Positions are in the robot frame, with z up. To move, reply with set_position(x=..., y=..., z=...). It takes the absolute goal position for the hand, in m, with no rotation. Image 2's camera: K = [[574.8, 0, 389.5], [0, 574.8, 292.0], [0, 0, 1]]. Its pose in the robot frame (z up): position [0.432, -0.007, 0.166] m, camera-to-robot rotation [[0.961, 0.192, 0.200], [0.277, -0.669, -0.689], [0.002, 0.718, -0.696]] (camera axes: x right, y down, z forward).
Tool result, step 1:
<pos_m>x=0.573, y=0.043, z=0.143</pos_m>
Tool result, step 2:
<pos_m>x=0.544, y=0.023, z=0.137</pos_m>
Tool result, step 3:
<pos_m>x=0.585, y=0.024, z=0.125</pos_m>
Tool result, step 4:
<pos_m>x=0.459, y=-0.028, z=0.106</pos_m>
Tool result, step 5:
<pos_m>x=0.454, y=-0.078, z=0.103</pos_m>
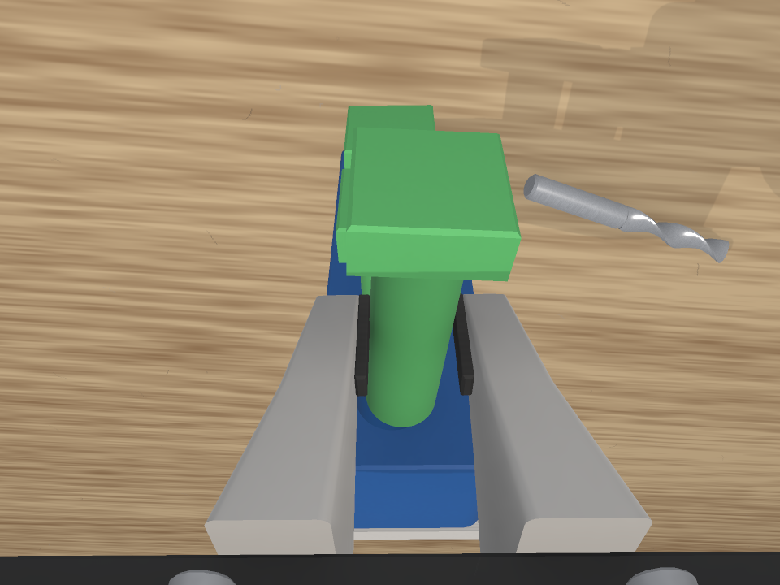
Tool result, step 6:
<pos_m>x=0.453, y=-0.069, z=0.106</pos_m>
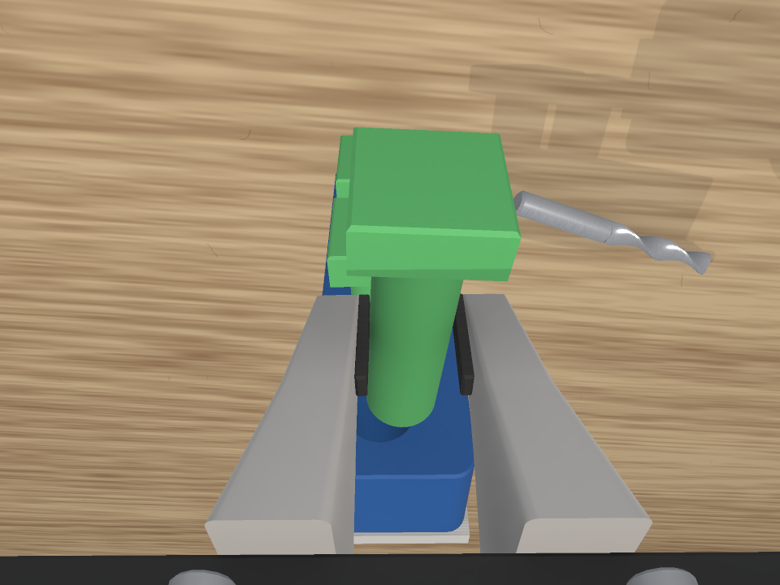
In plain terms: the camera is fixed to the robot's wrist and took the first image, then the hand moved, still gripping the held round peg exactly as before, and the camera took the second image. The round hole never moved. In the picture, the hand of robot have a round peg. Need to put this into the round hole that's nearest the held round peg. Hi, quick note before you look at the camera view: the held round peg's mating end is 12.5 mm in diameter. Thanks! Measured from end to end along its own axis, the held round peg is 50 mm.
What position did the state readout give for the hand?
x=0.453, y=-0.069, z=0.106
